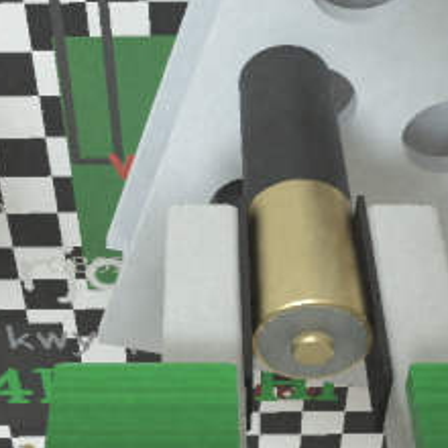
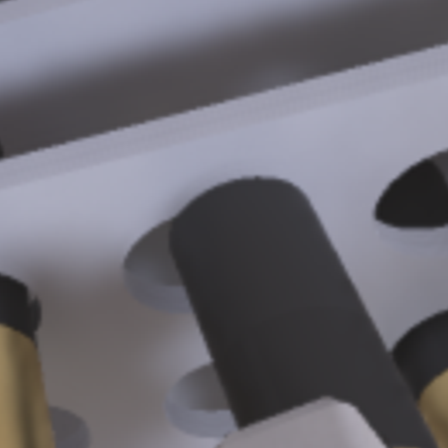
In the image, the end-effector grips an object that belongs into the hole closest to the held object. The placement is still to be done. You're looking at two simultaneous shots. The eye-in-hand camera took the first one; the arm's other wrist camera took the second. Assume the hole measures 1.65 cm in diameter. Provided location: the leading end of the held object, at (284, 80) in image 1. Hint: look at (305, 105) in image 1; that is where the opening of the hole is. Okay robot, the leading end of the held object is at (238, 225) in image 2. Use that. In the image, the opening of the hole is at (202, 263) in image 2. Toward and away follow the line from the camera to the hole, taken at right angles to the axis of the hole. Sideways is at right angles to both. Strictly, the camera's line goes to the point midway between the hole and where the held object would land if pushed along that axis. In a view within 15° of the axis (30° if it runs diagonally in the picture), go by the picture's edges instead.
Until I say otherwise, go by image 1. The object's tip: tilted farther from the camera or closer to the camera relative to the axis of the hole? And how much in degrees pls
farther, 3°
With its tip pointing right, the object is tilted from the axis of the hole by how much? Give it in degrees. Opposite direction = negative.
-1
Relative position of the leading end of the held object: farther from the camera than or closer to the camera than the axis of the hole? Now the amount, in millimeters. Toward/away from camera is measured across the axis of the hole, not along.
closer, 6.0 mm
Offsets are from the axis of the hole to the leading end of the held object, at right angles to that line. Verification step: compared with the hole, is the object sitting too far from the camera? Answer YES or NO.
NO
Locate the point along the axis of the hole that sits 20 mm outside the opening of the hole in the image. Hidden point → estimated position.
(316, 198)
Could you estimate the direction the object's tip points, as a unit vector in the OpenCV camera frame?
[0.00, -0.59, 0.80]
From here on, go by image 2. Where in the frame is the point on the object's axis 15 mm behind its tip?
(294, 348)
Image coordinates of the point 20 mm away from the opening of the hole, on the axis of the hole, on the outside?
(258, 436)
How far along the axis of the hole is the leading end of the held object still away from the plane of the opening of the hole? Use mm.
0.5 mm
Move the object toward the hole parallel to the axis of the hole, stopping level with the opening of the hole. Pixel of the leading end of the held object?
(237, 222)
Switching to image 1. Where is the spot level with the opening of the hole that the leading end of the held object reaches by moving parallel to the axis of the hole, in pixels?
(284, 78)
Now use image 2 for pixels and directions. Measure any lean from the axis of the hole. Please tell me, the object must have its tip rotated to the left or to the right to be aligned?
To the right.
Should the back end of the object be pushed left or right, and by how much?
Left, 3°
